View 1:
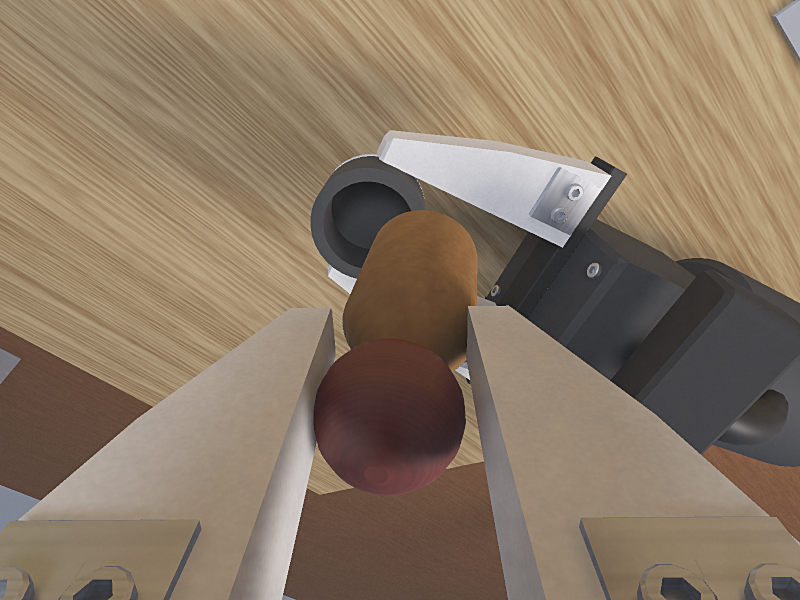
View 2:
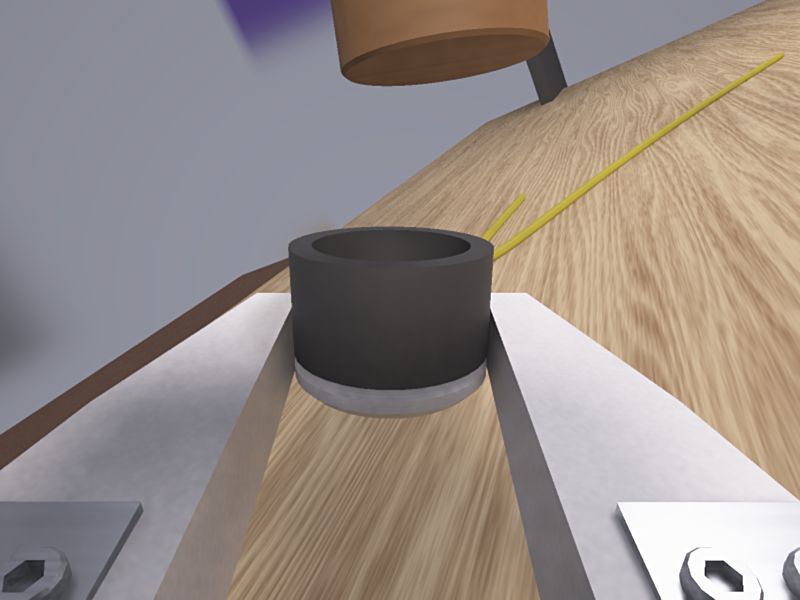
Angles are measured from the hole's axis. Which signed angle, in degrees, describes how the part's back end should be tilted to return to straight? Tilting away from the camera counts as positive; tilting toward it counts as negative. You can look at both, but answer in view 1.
-5.8°

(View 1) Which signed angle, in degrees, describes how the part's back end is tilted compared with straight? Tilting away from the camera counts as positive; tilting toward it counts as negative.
+5.8°

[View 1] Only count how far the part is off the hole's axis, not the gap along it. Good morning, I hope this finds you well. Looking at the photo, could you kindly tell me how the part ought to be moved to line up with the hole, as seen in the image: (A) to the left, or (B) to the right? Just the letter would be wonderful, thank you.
A

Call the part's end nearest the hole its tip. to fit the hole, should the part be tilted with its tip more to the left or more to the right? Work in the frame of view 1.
left

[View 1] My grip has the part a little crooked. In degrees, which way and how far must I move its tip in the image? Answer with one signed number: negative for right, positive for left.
6.7°

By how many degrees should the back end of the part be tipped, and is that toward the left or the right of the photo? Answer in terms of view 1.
6.7°, toward the right.
